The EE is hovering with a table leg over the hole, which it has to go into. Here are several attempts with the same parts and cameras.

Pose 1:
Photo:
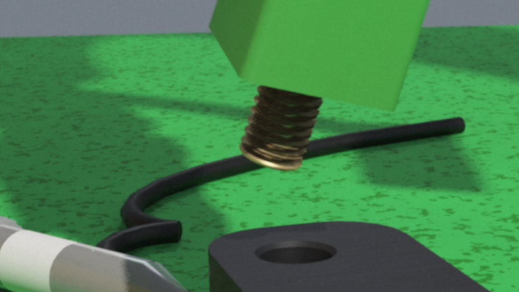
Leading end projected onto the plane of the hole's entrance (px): (272, 257)
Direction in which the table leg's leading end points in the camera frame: [-0.28, 0.89, 0.36]

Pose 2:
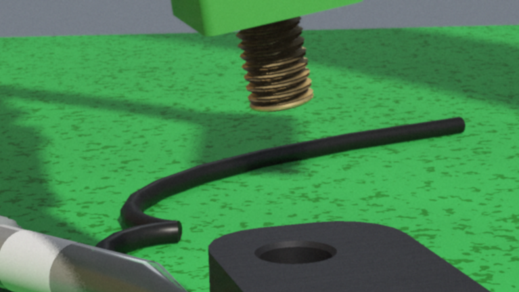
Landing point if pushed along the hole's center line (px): (285, 252)
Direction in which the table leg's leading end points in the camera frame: [0.18, 0.94, 0.30]

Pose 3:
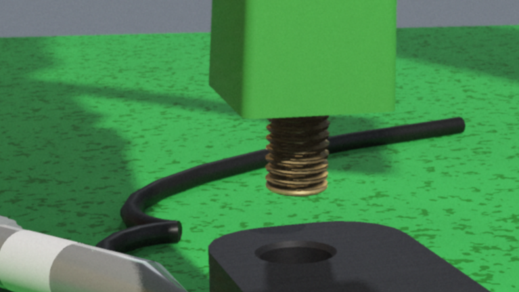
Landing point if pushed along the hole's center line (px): (297, 240)
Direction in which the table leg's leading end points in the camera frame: [-0.01, 0.96, 0.29]

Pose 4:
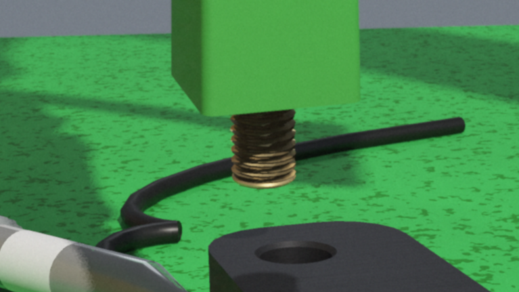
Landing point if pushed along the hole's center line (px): (265, 248)
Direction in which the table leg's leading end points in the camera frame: [0.02, 0.94, 0.35]

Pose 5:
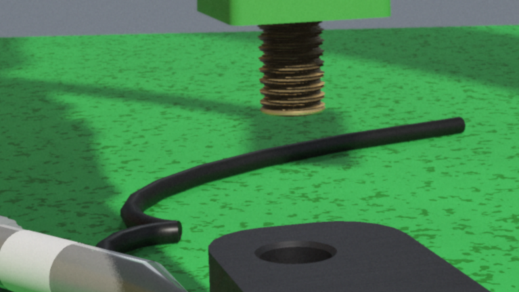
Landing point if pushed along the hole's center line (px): (295, 252)
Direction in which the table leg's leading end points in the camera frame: [0.03, 0.97, 0.22]

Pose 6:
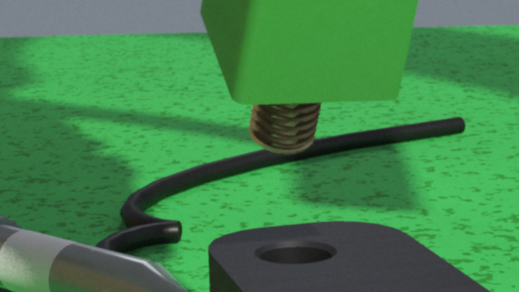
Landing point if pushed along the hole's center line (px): (284, 260)
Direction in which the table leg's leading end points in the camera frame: [-0.13, 0.77, 0.62]

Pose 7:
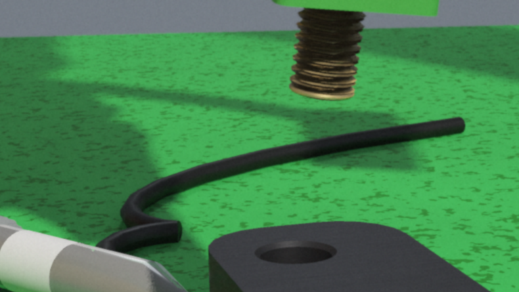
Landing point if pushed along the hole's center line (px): (323, 255)
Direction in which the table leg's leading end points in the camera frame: [-0.11, 0.95, 0.30]

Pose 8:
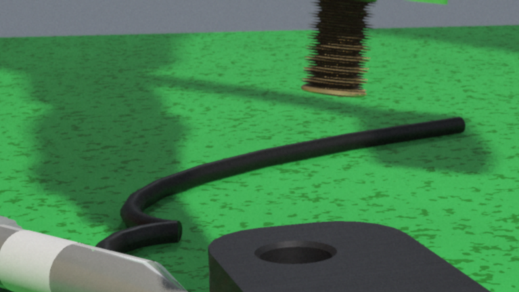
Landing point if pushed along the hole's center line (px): (335, 255)
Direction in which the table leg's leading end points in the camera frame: [-0.10, 0.98, 0.14]
